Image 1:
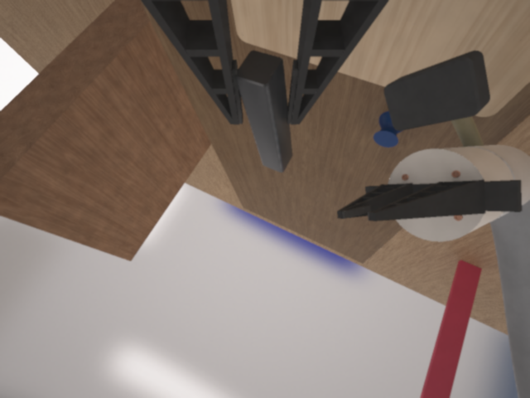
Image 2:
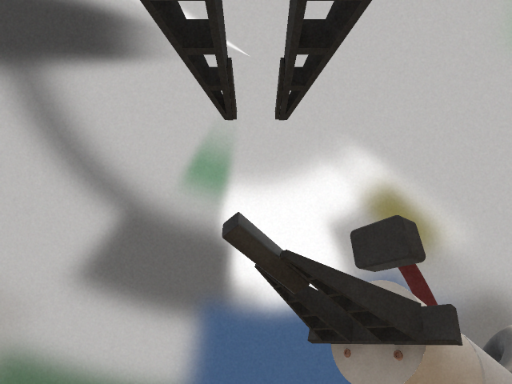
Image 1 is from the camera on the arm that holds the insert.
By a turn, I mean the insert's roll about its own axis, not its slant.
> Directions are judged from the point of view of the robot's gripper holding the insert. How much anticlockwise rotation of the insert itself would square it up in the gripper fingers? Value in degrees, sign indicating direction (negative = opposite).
27.7

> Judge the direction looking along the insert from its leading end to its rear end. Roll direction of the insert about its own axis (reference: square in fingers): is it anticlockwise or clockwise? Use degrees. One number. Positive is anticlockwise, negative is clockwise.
27.7

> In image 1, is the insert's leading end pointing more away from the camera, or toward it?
away

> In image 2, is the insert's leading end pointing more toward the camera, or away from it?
toward
